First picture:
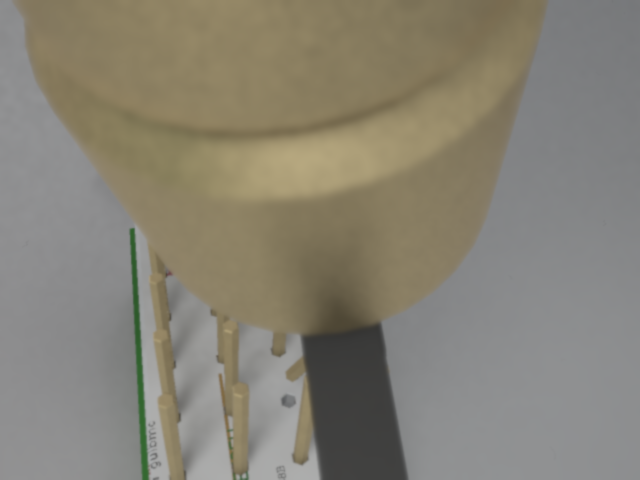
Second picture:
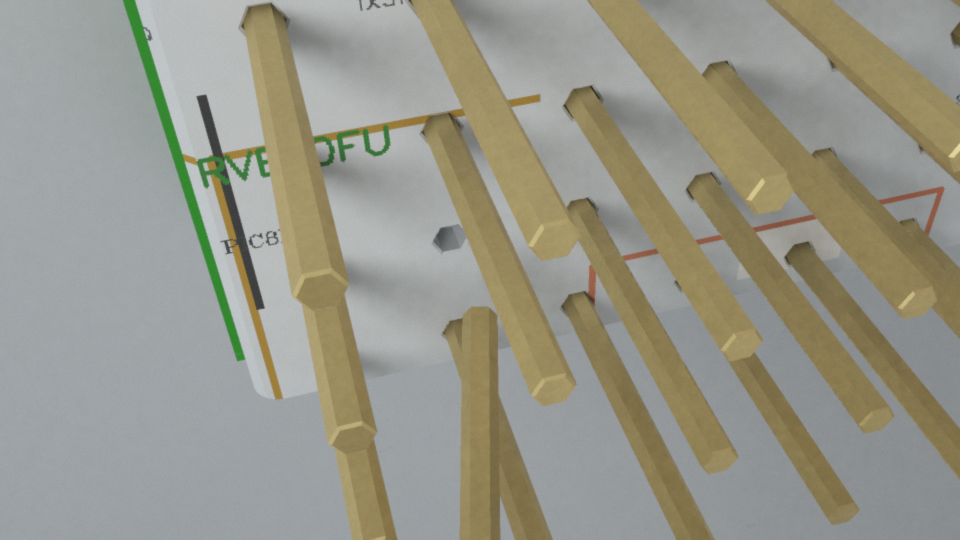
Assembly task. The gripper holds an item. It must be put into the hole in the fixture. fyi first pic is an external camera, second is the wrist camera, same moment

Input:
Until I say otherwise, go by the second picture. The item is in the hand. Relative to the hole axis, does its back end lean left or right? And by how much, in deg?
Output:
left, 18°
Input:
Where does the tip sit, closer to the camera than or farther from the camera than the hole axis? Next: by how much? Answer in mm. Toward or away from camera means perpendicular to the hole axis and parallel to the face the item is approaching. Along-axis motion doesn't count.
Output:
0 mm
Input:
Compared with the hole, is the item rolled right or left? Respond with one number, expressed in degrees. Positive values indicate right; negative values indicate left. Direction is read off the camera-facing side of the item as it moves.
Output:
1
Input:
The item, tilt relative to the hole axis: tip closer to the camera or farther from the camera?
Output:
closer
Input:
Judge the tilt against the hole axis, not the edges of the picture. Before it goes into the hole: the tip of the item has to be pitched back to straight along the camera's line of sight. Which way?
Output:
Away from the lens
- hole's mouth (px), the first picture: (288, 400)
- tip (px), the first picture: (291, 375)
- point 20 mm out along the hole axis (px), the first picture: (292, 370)
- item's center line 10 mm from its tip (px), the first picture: (301, 366)
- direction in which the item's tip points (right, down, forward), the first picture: [-0.36, 0.45, 0.81]
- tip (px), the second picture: (480, 313)
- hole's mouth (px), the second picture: (451, 239)
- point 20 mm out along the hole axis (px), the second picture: (485, 328)
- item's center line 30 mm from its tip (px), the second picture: (480, 519)
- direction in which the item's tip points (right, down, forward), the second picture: [0.00, -0.82, 0.57]
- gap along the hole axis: 17 mm
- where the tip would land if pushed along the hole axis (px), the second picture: (451, 239)
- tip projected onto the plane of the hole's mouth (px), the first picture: (288, 400)
